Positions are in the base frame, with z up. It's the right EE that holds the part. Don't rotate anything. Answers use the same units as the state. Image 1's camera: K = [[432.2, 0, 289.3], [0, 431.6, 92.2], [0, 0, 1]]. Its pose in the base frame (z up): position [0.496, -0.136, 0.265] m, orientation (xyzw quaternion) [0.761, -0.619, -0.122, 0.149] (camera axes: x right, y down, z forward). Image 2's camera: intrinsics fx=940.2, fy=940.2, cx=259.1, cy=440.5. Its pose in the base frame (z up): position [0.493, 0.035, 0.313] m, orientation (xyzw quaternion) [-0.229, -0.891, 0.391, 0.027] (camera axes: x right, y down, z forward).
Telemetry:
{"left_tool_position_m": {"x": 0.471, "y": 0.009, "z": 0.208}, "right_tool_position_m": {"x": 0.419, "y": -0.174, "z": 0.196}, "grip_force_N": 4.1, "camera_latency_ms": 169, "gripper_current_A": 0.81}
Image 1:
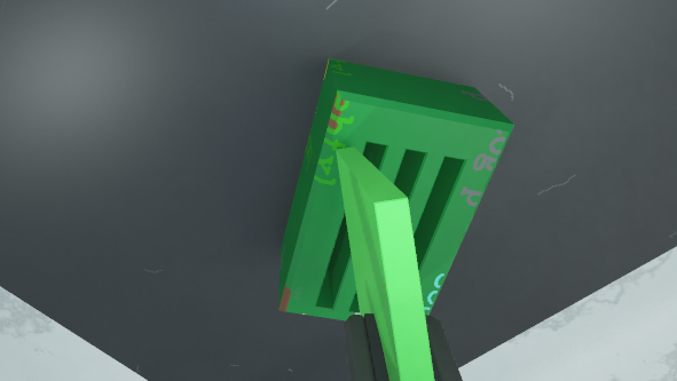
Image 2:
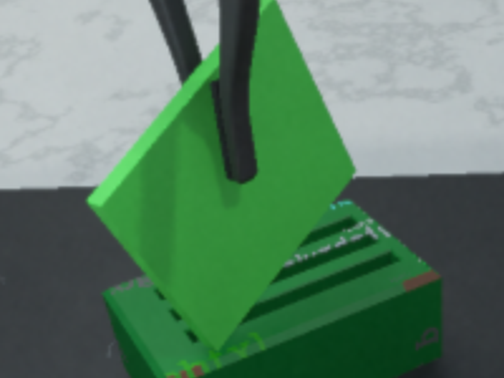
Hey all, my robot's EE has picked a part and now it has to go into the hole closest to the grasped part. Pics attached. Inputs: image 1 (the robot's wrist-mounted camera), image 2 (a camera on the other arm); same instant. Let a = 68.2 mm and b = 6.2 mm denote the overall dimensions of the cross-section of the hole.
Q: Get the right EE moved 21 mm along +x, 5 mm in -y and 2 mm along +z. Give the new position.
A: {"x": 0.440, "y": -0.179, "z": 0.198}
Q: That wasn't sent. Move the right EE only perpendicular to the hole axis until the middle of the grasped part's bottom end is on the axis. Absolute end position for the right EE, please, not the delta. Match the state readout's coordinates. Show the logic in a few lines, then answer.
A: Now at {"x": 0.419, "y": -0.174, "z": 0.196}
Move by {"x": -0.002, "y": 0.002, "z": 0.000}
x: 0.419 - 0.002 = 0.417
y: -0.174 + 0.002 = -0.172
z: 0.196 + 0.000 = 0.196
Final answer: {"x": 0.417, "y": -0.172, "z": 0.196}
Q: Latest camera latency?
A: 169 ms
